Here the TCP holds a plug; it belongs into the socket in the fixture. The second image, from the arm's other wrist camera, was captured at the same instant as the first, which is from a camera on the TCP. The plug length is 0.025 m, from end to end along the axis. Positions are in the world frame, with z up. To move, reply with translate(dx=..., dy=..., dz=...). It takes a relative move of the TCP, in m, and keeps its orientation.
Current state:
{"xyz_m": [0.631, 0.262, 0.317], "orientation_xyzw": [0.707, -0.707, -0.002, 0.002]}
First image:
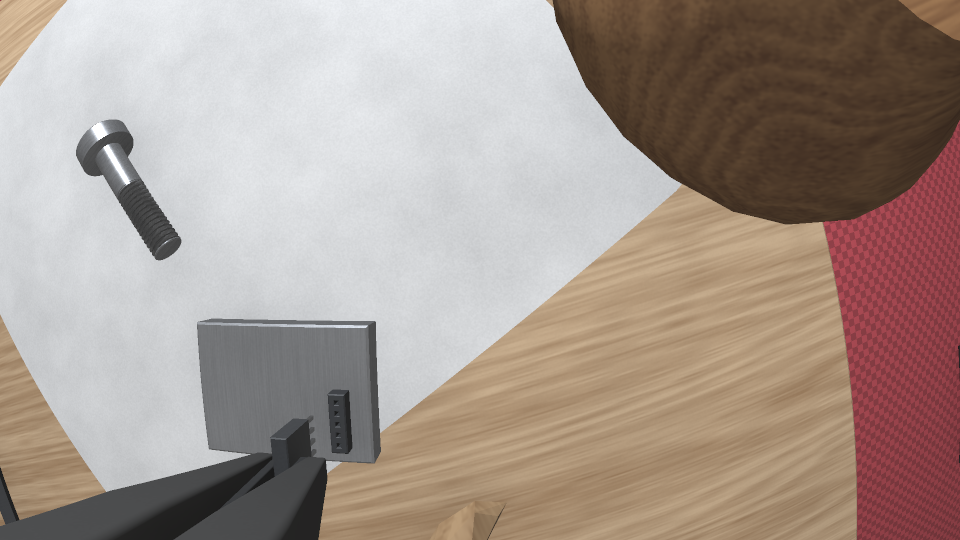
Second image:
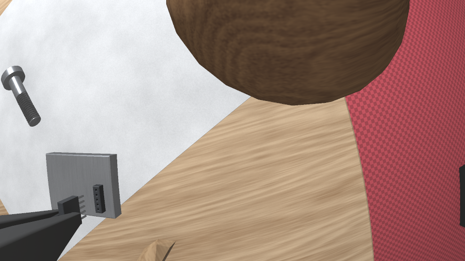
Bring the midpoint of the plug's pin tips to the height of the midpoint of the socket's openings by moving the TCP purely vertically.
translate(dx=0.000, dy=0.000, dz=-0.010)

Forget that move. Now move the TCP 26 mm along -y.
translate(dx=0.000, dy=-0.026, dz=0.000)
